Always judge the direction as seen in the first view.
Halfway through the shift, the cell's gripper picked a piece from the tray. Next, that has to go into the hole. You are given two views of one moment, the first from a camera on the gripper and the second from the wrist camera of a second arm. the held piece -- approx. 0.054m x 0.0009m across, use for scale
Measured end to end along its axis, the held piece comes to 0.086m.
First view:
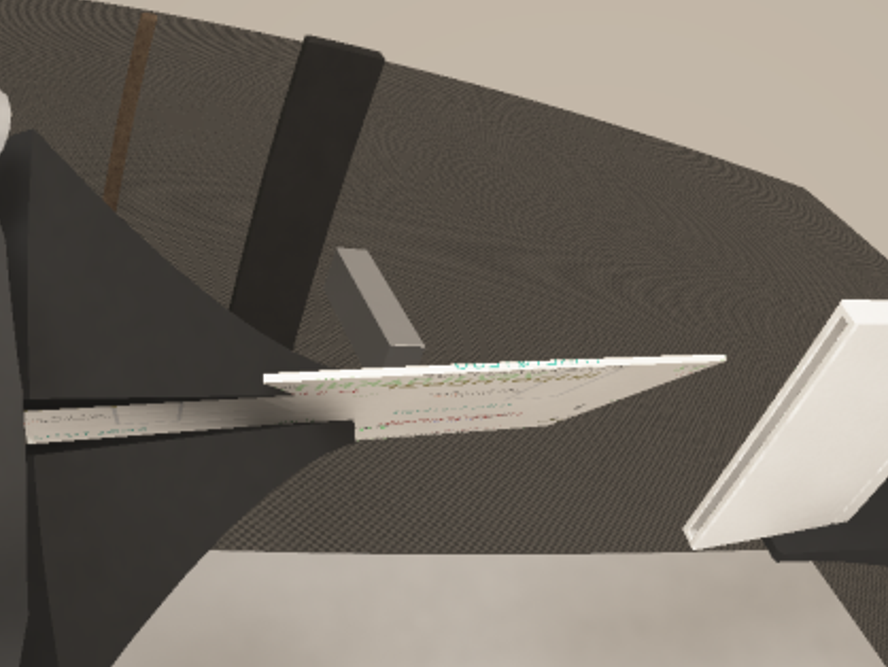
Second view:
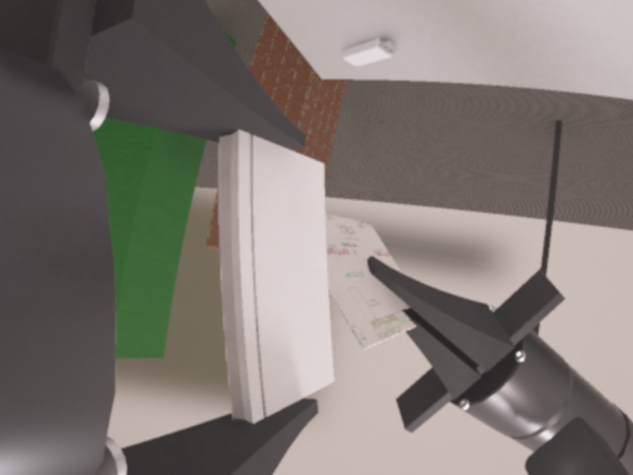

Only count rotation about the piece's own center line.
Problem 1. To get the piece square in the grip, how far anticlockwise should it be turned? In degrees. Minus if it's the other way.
-9

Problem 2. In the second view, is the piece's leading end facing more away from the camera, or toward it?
toward

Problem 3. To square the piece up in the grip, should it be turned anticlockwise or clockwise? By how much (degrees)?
clockwise, 9 deg
